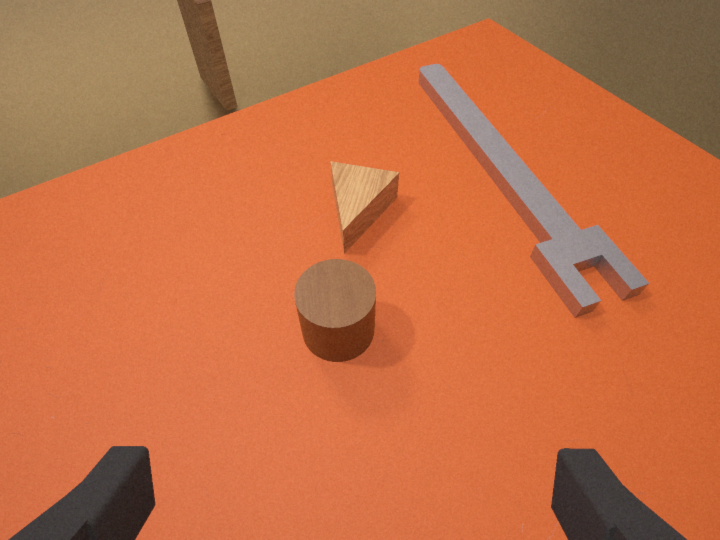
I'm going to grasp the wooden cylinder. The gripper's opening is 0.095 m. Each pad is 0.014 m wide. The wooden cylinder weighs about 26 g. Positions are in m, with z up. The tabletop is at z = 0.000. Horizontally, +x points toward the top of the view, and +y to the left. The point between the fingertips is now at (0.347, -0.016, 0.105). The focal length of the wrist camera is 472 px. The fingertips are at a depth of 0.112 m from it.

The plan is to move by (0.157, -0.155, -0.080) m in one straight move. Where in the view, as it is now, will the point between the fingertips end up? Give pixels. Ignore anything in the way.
(630, 214)

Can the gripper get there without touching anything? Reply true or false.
true

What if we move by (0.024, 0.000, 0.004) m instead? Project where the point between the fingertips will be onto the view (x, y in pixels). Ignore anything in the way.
(353, 373)

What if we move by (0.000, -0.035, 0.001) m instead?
(503, 476)

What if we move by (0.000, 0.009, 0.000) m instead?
(314, 477)

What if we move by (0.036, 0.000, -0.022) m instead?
(354, 374)

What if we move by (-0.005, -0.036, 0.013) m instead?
(522, 490)
